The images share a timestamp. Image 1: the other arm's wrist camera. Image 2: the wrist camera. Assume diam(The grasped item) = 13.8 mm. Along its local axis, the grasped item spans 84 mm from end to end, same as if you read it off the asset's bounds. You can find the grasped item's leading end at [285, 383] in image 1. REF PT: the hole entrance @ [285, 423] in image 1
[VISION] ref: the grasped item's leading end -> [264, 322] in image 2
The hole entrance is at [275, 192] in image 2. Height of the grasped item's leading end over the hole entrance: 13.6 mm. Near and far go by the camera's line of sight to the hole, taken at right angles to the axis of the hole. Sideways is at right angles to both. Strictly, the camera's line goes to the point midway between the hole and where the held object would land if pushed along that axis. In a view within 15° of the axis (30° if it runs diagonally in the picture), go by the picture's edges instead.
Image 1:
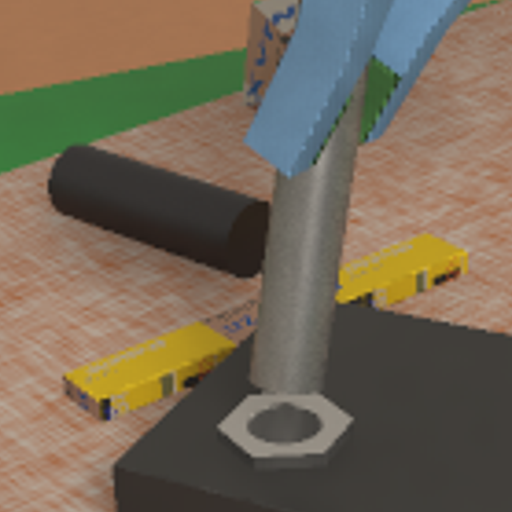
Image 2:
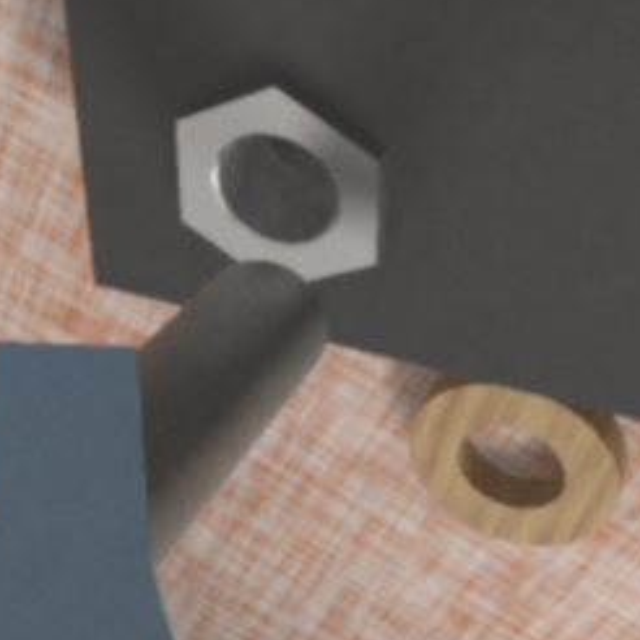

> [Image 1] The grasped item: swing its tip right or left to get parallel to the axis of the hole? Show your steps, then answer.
Tip at [285, 383]
30 mm back along its center line: [307, 225]
If it were straight, that would be at [280, 237]
The difference has a component of 28.0 px right
At about 5.63 px/mm, that's 28.0 / 5.63 = 5.0 mm
Its rear end leans asin(5.0 / 30) = 10° that way, so its tip points left
Answer: right
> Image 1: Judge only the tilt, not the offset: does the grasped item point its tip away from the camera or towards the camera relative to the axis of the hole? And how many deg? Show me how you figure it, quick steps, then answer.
If it were straight, the grasped item would be seen about 59° from end-on
It's seen about 74° from end-on
Its rear end leans 74 - 59 = 15° away from the camera, so its tip points towards the camera
Answer: 15° towards
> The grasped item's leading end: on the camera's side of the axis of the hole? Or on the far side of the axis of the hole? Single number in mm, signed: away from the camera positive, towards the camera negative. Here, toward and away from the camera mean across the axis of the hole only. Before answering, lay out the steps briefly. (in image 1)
Image 1: tip at [285, 383], hole at [285, 423]
Image 2: tip at [264, 322], hole at [275, 192]
Let g be the gap along the axis, d the offset away from image 1's camera, and s the offset to the right in image 1
s ≈ 0.4 mm
In image 1 it looks 7.5 mm out along the axis: 0.85 g + 0.53 d = 7.5
In image 2 it looks 6.6 mm across the axis (right is positive): -0.83 d + 0.56 s = 6.6
Solving: g = 13.6 mm, d = -7.7 mm
Answer: -7.7
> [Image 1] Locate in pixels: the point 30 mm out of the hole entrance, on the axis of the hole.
[279, 286]
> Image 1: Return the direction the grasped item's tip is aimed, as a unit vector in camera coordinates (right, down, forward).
[-0.11, 0.94, 0.31]
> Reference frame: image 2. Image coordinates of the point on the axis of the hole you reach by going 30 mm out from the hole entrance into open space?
[158, 363]
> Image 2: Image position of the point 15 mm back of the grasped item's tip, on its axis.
[212, 379]
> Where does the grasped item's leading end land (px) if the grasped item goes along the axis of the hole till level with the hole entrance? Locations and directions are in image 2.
[310, 248]
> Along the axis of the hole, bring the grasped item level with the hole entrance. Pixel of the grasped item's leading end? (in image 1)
[288, 444]
